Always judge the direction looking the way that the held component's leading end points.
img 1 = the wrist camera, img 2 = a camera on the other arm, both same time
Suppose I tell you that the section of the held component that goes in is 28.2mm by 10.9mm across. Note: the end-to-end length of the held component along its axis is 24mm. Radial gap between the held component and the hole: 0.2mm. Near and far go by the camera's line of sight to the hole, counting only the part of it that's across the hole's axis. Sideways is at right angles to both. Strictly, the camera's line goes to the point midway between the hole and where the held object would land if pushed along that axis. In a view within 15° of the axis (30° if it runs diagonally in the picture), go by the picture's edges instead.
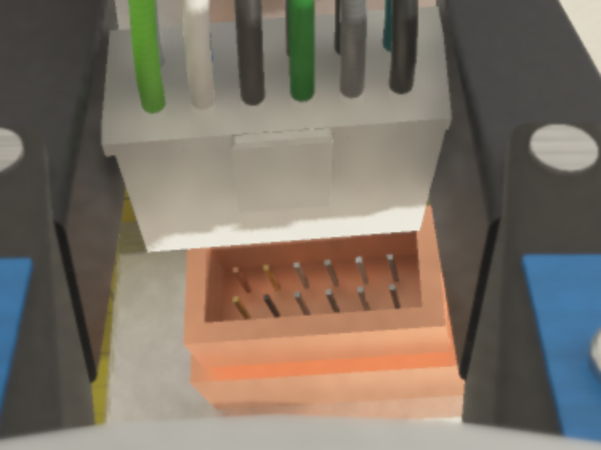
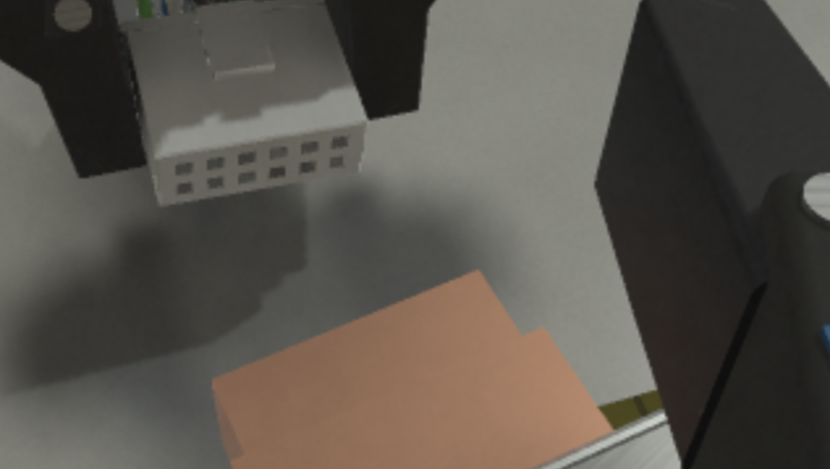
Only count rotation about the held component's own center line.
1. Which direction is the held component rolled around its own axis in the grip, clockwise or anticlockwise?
Anticlockwise

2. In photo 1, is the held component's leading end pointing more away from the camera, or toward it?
Away

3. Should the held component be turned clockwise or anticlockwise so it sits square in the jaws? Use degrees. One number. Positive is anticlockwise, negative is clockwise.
-4

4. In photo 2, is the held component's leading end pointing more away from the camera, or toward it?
Toward
